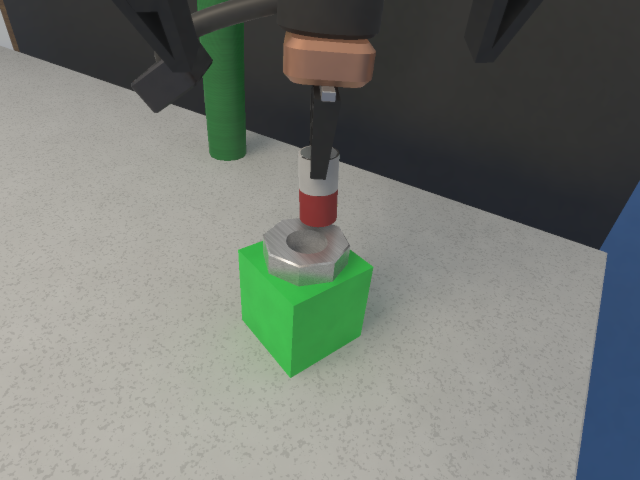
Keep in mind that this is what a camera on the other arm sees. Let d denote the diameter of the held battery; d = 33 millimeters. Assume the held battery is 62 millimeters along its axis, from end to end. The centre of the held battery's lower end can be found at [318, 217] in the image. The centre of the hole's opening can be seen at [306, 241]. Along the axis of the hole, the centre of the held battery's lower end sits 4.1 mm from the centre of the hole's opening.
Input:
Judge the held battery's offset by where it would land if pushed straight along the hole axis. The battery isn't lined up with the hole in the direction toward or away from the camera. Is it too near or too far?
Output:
Too far
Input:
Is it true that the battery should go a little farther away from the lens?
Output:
No
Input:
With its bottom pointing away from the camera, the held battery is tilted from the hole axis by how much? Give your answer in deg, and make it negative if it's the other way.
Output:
0
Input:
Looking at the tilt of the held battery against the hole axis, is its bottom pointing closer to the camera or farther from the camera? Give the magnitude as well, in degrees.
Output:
0 degrees
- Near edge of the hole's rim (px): [305, 253]
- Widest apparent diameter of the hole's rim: 42 px
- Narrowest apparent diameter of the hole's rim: 24 px
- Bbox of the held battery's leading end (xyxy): [299, 208, 336, 227]
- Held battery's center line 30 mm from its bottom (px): [318, 187]
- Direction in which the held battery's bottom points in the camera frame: [-0.01, 0.82, 0.57]
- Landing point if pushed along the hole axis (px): [317, 221]
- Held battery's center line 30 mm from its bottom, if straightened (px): [320, 187]
